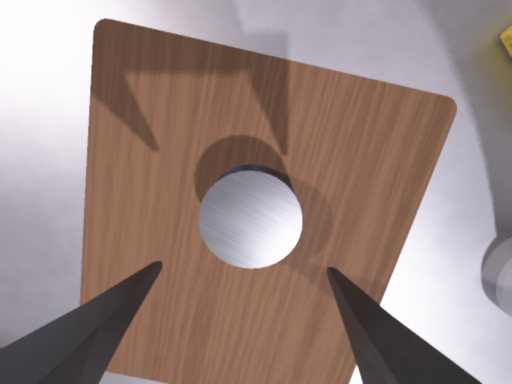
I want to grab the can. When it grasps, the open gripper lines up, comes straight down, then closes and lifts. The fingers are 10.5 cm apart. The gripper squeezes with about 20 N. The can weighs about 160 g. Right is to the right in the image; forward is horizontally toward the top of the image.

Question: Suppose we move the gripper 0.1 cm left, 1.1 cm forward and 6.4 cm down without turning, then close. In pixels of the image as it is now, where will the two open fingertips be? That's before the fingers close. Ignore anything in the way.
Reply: (186, 214) and (309, 217)

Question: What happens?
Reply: It's held firmly, and lifts cleanly.
